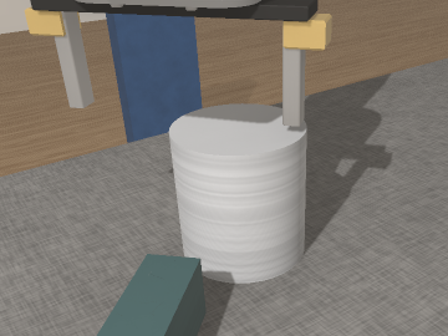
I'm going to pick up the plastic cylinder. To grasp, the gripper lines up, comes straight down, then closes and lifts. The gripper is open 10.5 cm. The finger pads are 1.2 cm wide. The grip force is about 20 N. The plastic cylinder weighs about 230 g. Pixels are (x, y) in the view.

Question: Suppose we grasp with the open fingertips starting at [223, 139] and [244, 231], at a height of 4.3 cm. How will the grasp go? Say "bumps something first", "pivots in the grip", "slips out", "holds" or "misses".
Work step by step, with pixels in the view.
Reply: Way in: clear.
The fingers overlap it by 2.8 cm from their tips.
Width at the pads: 6.7 cm
Once gripped, the pads press on it head-on.
Weight: about 230 g
Center of mass: [241, 190], 0.4 cm horizontally from the middle of where it's gripped
The pads can hold that.
Answer: holds
